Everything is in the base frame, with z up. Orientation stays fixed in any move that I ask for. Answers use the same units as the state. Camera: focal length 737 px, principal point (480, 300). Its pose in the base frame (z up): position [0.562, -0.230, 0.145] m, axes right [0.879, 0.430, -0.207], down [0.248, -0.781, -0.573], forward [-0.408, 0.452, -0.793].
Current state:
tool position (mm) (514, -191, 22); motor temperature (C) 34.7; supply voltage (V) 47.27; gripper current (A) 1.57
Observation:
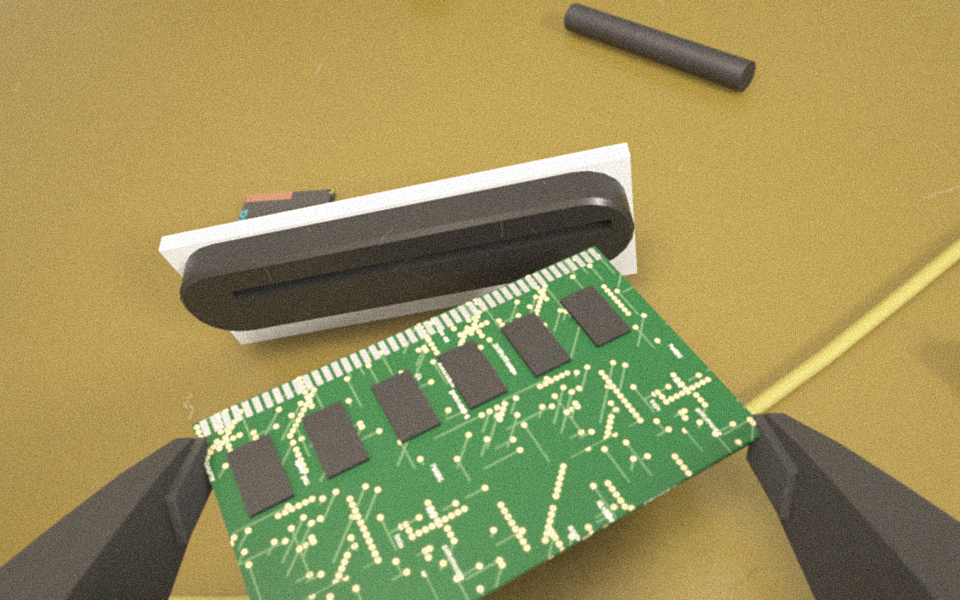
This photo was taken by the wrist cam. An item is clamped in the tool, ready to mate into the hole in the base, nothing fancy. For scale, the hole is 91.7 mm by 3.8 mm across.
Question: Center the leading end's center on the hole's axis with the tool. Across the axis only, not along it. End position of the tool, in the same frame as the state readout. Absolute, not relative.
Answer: (513, -192, 12)
